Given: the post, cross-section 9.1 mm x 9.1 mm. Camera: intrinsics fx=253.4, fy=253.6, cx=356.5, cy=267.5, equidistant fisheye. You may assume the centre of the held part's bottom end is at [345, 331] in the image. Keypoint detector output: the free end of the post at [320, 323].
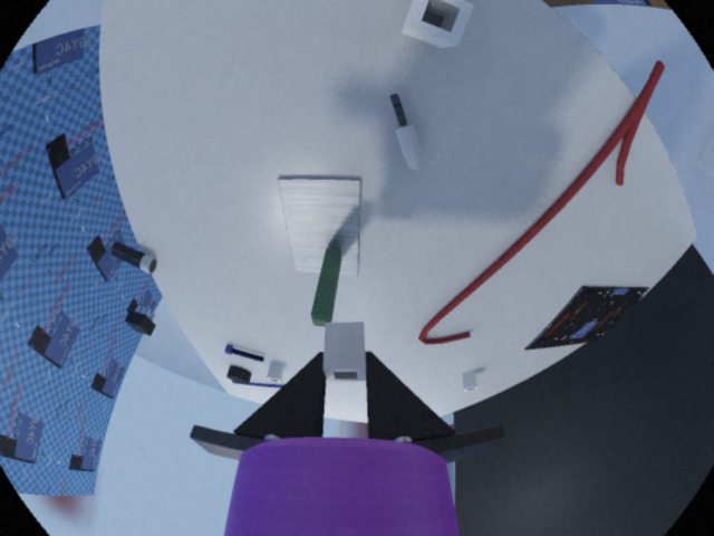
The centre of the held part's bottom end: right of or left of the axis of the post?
right
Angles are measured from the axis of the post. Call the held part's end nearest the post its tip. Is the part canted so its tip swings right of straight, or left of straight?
Left
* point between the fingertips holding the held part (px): [345, 357]
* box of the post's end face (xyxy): [313, 319, 327, 327]
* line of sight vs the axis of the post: 60°
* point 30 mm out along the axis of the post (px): [309, 383]
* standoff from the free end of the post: 3 mm
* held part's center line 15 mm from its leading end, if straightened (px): [342, 360]
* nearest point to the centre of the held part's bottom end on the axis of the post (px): [319, 328]
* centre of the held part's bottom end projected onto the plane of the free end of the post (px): [346, 326]
